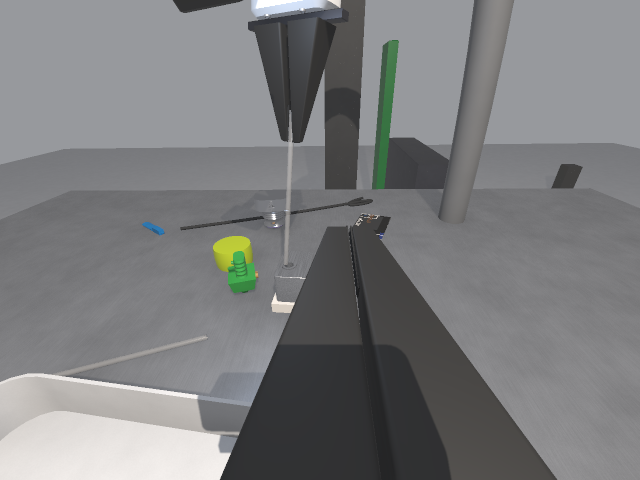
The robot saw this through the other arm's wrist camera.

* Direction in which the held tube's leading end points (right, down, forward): [-0.08, 0.93, 0.35]
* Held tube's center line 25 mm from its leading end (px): [286, 241]
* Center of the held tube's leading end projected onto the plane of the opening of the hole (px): [285, 265]
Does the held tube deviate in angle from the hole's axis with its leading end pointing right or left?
Left
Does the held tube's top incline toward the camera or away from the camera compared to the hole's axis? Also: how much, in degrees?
8 deg away
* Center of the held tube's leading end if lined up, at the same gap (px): [289, 263]
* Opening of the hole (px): [289, 264]
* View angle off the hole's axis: 56 deg
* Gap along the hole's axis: 1.7 mm
